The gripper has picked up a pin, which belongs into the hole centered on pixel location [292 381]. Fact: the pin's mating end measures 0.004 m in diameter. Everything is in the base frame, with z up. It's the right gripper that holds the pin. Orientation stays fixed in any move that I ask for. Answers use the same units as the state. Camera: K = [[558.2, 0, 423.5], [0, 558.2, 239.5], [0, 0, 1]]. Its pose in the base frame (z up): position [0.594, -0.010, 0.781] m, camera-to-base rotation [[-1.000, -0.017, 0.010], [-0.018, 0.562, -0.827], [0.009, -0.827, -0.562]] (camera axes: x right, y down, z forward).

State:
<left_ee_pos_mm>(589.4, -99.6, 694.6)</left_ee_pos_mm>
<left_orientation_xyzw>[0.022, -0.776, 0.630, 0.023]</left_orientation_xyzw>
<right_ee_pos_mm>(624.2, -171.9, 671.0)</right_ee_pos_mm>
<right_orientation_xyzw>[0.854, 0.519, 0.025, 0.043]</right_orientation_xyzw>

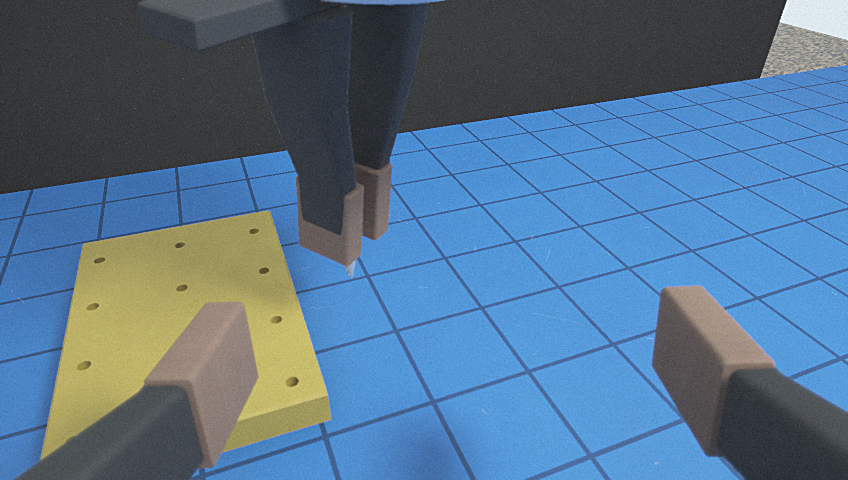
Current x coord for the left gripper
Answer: 589.4 mm
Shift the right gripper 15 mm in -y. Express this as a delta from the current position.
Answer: (0.0, -15.0, 0.0)
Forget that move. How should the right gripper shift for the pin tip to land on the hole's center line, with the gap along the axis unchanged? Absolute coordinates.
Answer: (641.5, -139.0, 671.0)
